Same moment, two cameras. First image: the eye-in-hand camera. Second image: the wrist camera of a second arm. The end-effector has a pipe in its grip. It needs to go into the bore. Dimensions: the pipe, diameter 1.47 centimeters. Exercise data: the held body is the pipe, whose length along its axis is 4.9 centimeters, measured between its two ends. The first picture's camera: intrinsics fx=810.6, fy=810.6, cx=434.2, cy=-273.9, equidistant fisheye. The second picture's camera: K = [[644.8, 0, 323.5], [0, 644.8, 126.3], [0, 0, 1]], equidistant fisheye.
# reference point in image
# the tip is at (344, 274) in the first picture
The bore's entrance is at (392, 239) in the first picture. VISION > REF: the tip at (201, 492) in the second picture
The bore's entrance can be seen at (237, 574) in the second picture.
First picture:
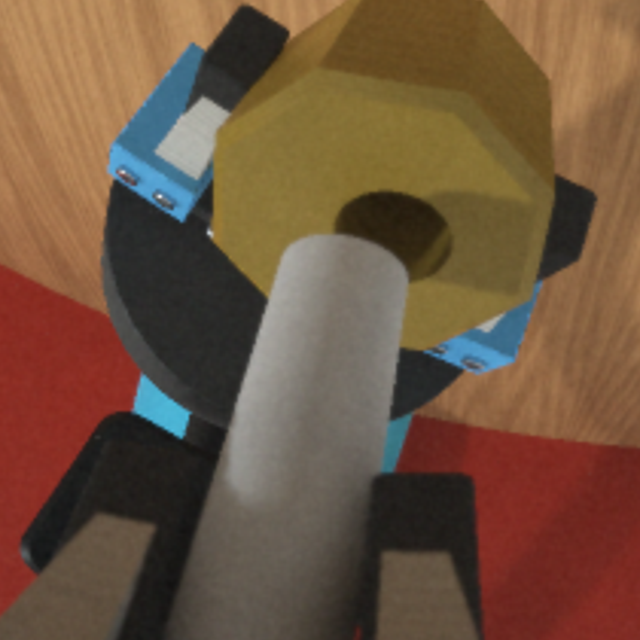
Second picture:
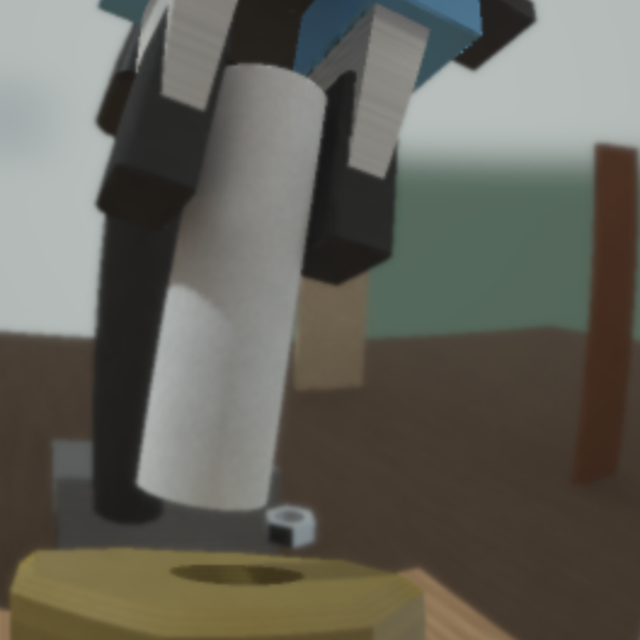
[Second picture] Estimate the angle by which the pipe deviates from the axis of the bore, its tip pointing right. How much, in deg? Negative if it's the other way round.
-6.2
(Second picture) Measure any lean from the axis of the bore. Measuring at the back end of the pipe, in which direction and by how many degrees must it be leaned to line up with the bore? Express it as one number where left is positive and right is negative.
+6.2°
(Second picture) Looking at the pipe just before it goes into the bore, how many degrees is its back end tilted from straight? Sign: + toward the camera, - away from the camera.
+10.9°
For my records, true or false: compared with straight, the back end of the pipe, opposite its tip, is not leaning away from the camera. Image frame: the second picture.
True
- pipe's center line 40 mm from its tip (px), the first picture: (273, 586)
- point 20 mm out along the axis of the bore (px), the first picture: (362, 340)
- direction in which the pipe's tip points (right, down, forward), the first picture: [0.07, -0.20, 0.98]
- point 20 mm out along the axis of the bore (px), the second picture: (240, 407)
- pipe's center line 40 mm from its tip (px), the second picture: (256, 158)
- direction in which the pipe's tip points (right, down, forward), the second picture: [-0.14, 0.93, -0.35]
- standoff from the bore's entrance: 10 mm
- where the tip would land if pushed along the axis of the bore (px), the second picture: (200, 573)
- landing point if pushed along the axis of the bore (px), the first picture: (360, 230)
